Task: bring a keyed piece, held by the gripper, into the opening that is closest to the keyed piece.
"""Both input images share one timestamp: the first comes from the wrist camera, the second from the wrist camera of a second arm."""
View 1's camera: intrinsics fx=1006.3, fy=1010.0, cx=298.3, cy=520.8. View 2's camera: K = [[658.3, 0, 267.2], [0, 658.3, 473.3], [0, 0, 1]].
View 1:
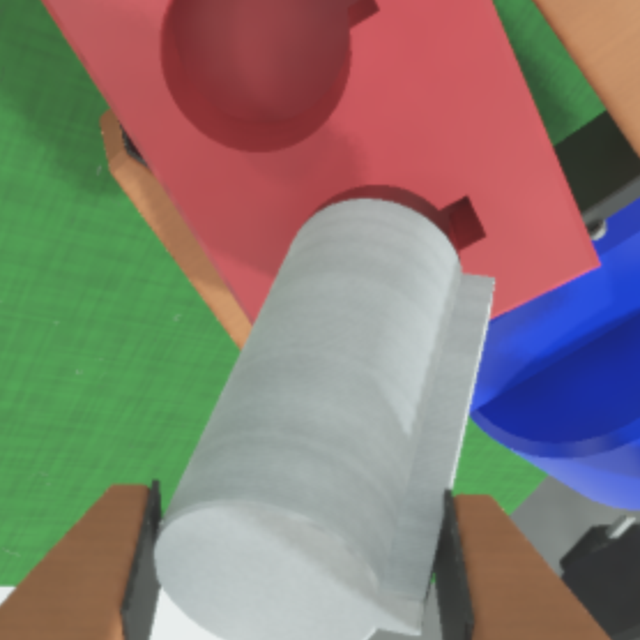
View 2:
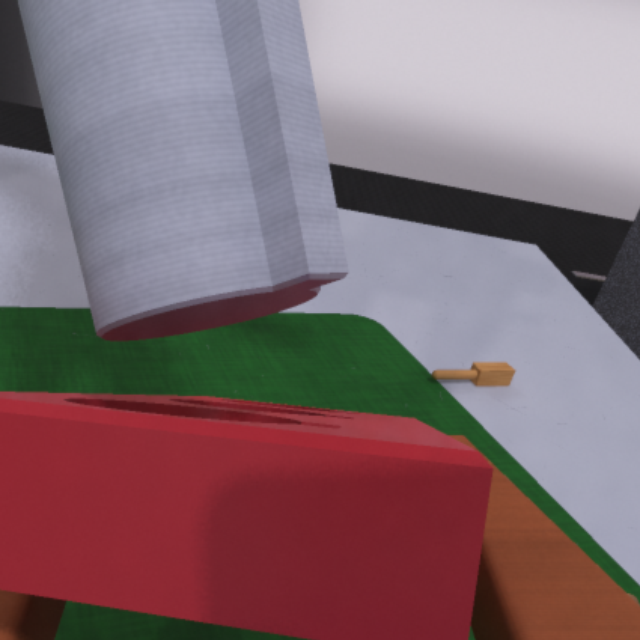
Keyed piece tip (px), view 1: (374, 279)
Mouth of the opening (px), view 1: (374, 270)
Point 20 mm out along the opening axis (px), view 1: (379, 323)
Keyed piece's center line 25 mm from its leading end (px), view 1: (337, 382)
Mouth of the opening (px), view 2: (186, 410)
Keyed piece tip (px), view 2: (210, 317)
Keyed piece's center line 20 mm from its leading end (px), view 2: (174, 146)
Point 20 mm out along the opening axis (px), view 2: (201, 236)
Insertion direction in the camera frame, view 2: [-0.10, 0.99, 0.13]
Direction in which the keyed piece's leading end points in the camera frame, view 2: [0.20, 0.97, 0.13]
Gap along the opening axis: 11.4 mm
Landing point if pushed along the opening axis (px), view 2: (202, 411)
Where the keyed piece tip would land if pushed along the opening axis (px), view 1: (371, 251)
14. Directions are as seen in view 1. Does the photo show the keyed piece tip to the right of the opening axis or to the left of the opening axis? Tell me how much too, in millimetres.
0.1 mm left
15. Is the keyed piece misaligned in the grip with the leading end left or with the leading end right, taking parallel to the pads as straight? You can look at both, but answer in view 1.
Right
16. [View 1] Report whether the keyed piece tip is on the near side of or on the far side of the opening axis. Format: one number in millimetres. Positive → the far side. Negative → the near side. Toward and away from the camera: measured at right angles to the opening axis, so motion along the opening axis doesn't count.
-3.3
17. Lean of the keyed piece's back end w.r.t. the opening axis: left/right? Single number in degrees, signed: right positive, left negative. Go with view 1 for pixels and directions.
-15
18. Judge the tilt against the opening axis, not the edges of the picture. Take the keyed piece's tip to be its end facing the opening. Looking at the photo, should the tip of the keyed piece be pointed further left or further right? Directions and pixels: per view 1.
It should be pointed further left.
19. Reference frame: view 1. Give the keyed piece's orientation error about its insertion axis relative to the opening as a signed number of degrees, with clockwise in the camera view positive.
31°
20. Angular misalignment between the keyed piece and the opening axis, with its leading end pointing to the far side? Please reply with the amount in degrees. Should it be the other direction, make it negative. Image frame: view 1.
-10
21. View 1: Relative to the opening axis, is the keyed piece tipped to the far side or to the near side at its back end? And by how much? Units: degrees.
10° to the far side
